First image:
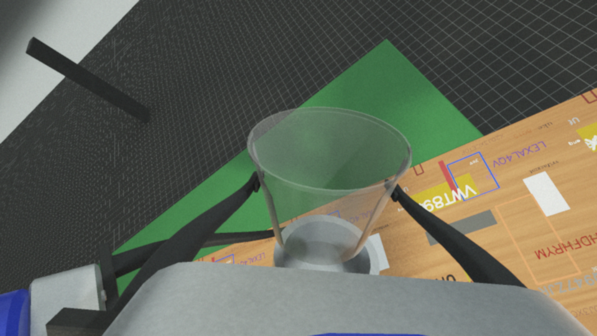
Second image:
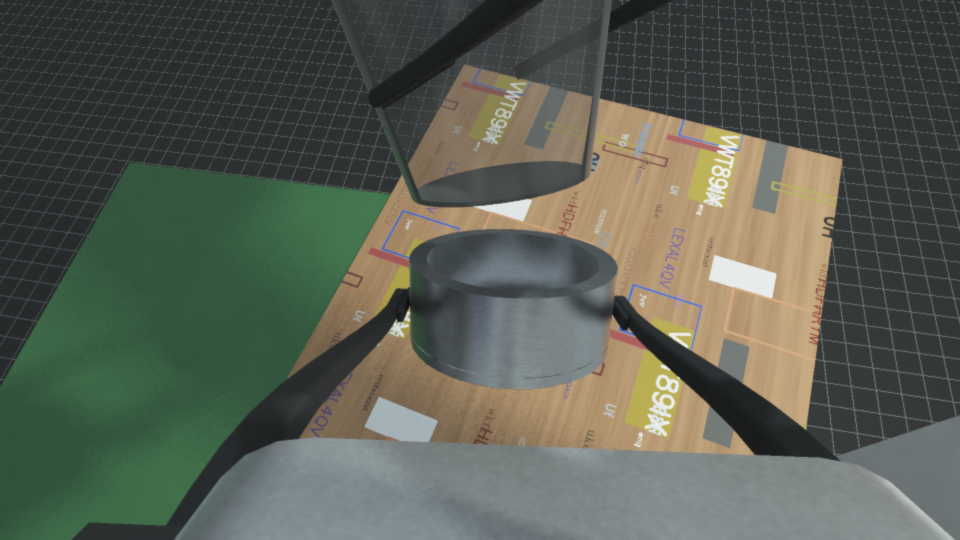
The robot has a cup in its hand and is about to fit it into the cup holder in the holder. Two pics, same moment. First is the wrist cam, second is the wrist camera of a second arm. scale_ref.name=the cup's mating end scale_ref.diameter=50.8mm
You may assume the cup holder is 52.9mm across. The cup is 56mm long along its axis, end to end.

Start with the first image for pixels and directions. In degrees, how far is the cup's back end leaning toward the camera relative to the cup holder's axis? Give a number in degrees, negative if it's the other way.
-7
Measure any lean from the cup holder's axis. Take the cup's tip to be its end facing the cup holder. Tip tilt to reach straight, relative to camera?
7° away from the camera.
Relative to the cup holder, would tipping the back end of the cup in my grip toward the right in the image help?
Yes
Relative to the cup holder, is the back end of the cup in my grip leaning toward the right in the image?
No
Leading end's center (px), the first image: (319, 228)
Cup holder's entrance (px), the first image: (326, 256)
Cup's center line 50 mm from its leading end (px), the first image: (327, 151)
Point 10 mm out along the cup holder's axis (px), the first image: (329, 247)
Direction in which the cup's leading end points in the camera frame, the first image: [-0.03, 0.83, 0.56]
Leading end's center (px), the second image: (499, 183)
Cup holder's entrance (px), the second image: (512, 257)
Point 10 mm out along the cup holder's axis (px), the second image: (514, 226)
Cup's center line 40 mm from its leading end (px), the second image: (479, 32)
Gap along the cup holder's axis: 24.6 mm
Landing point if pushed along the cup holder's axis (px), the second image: (496, 264)
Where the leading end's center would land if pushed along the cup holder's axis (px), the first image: (313, 253)
